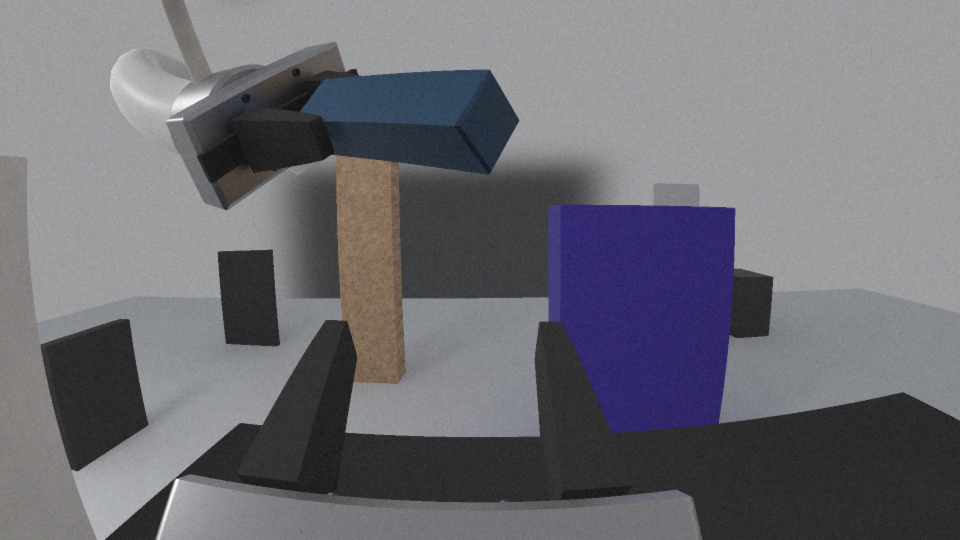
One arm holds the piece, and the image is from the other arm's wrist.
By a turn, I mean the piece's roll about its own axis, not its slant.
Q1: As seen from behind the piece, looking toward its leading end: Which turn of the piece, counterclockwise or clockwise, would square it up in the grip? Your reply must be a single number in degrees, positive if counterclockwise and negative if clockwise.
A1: +25
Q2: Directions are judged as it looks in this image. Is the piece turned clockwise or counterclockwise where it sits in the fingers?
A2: Counterclockwise
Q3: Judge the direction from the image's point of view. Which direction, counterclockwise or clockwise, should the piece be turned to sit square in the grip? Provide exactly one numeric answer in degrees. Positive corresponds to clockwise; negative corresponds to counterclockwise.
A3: +25
